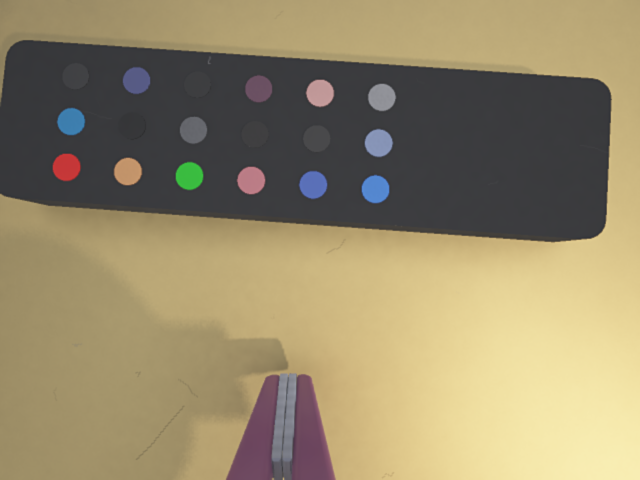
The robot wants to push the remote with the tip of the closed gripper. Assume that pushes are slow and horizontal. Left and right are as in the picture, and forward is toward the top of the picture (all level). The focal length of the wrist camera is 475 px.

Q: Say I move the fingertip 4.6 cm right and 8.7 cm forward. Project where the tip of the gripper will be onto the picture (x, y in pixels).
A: (458, 62)

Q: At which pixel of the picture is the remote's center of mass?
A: (302, 145)

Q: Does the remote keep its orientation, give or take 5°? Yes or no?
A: No
